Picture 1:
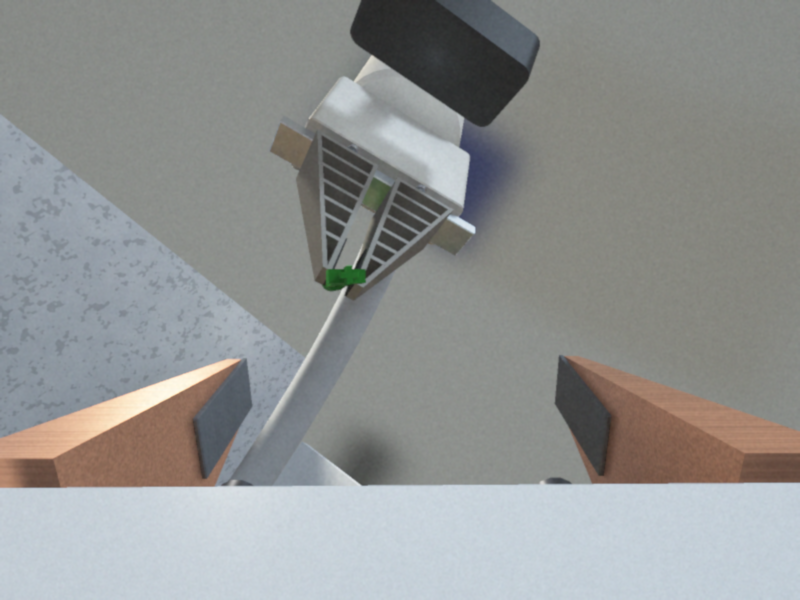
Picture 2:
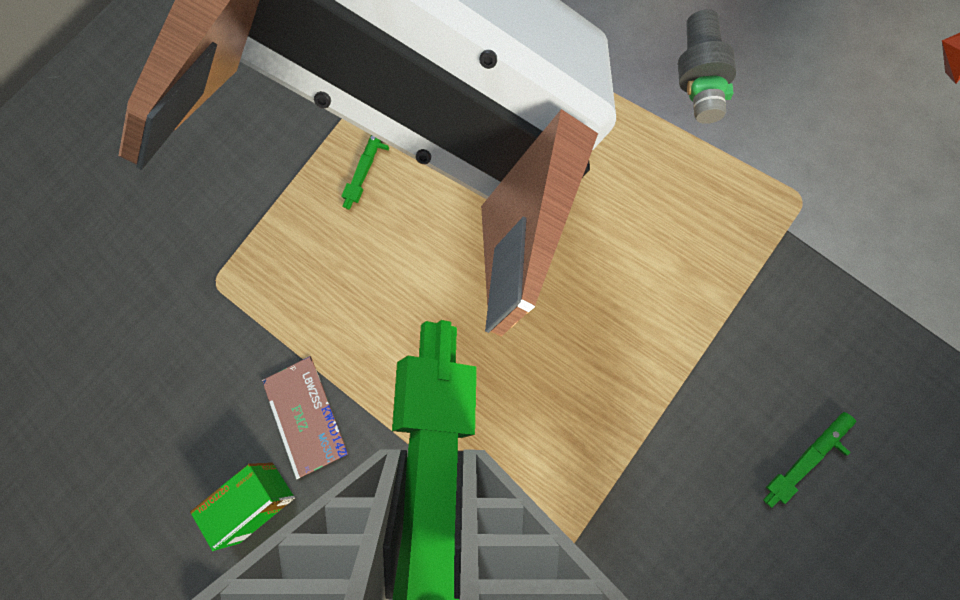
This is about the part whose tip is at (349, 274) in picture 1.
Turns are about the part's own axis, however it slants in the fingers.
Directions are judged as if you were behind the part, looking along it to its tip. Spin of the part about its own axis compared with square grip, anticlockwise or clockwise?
Clockwise
